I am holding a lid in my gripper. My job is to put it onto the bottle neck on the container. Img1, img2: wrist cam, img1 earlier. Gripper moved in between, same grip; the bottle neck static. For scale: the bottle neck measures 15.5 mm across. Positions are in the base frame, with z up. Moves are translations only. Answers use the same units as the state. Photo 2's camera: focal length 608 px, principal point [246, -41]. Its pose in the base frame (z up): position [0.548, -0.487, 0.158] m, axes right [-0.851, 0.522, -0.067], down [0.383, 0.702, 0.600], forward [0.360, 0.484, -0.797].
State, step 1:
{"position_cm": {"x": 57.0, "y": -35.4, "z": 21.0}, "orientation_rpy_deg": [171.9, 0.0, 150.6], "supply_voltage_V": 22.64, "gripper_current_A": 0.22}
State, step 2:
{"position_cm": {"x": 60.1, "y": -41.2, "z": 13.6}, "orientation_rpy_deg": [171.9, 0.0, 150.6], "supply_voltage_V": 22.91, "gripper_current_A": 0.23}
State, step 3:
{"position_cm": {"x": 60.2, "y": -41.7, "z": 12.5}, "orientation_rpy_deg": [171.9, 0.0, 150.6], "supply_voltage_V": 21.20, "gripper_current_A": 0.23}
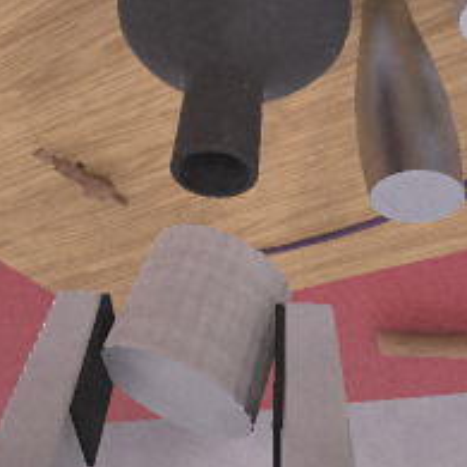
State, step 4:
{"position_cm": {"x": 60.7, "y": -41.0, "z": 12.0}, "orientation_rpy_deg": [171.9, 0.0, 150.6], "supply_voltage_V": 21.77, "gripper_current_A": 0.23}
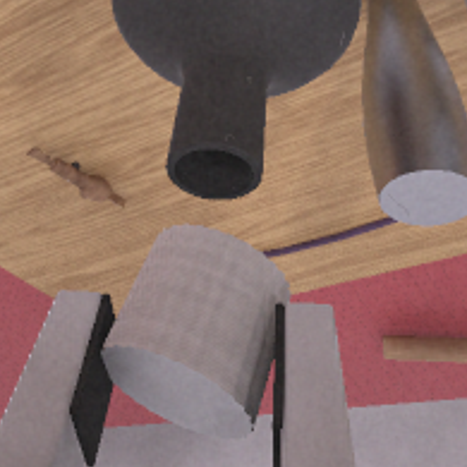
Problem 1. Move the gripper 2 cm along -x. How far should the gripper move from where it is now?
{"x": -2.0, "y": 0.0, "z": 0.0}
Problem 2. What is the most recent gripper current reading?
0.23 A
